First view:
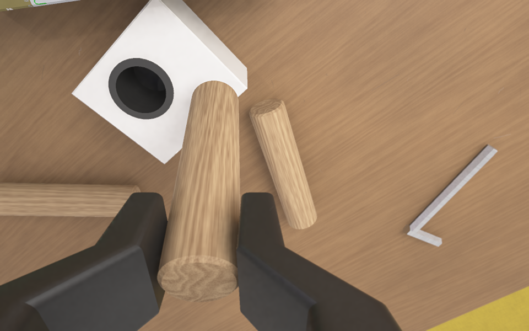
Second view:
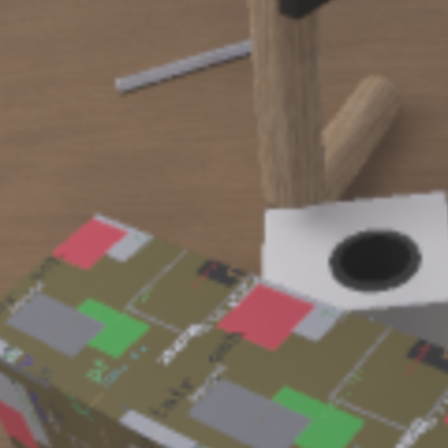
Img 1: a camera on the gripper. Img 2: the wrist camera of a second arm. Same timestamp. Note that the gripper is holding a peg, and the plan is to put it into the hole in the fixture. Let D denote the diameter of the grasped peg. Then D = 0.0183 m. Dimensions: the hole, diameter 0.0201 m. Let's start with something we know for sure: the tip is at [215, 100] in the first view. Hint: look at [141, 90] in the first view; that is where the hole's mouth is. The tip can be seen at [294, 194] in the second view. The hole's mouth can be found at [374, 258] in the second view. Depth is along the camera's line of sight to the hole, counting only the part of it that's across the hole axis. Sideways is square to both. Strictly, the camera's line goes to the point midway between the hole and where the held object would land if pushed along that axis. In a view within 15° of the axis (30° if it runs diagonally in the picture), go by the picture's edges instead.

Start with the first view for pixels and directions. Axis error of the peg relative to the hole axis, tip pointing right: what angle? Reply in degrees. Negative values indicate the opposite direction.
-5

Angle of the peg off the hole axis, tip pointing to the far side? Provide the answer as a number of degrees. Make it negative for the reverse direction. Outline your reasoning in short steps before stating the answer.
Tip at [215, 100]
50 mm back along its center line: [207, 190]
If it were straight, that would be at [202, 170]
The difference has a component of 17.0 px to the far side
At about 3.01 px/mm, that's 17.0 / 3.01 = 5.6 mm
Its back end leans asin(5.6 / 50) = 6° that way, so its tip points to the near side
Final answer: -6
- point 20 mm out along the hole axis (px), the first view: [127, 110]
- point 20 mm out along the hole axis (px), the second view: [368, 201]
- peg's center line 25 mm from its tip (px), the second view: [289, 117]
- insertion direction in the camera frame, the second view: [0.09, 0.76, 0.65]
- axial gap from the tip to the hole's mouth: 8.6 mm
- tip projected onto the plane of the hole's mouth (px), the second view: [298, 218]
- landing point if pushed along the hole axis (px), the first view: [216, 92]

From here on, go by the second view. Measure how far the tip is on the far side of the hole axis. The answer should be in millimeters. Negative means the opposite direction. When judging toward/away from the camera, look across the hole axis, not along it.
23.4
